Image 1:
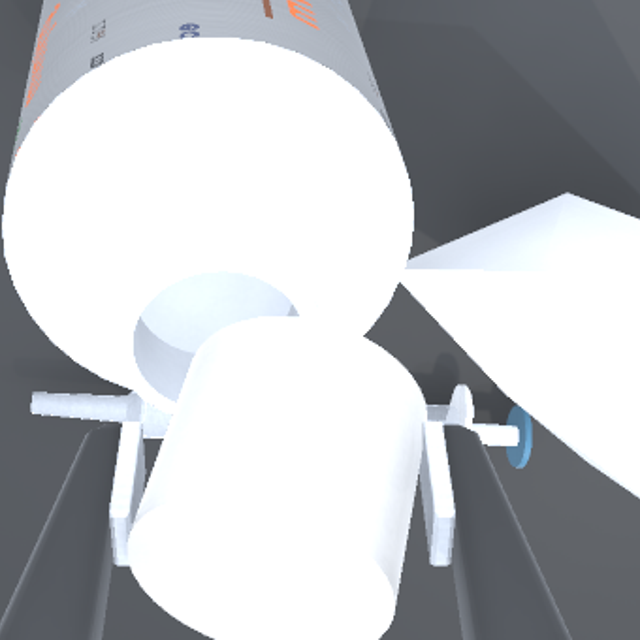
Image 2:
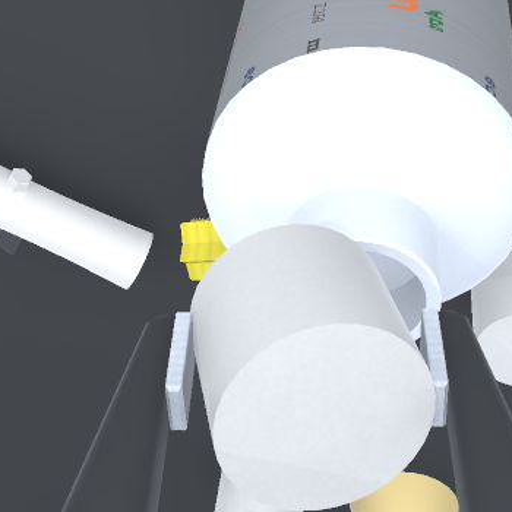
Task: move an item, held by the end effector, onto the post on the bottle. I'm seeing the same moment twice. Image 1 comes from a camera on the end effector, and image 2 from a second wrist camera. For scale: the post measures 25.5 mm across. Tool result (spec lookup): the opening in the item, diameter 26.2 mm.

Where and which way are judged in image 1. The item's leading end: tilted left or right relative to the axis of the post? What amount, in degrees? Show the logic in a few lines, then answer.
Leading end at (307, 399)
20 mm back along its center line: (268, 543)
If it were straight, that would be at (326, 521)
The difference has a component of 59.6 px left
At about 9.37 px/mm, that's 59.6 / 9.37 = 6.4 mm
Its rear end leans asin(6.4 / 20) = 19° that way, so its leading end points right
Answer: 19° right
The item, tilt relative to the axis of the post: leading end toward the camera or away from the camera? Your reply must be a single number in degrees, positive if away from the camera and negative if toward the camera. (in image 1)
-10
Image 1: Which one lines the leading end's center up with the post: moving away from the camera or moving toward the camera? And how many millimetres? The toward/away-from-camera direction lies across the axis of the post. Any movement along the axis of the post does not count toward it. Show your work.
Image 1: leading end at (307, 399), post at (218, 343)
Image 2: leading end at (287, 309), post at (358, 300)
Let g be the gap along the axis, d the offset away from image 1's camera, and s the offset to the right in image 1
s ≈ 9.8 mm
In image 1 it looks 7.5 mm out along the axis: 0.6 g + 0.8 d - 0.04 s = 7.5
In image 2 it looks 2.1 mm out along the axis: 0.72 g - 0.69 d + 0.09 s = 2.1
Solving: g = 6.5 mm, d = 5.0 mm
Answer: 5.0 mm toward
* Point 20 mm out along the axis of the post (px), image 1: (226, 455)
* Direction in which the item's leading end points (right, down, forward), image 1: [0.22, -0.62, 0.75]
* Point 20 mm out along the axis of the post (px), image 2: (351, 406)
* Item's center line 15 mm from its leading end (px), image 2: (309, 372)
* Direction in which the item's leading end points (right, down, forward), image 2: [-0.22, -0.37, 0.90]
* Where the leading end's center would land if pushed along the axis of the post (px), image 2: (291, 277)
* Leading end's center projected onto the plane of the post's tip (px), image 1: (301, 365)
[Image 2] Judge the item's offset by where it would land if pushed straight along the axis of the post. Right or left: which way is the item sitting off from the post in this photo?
left
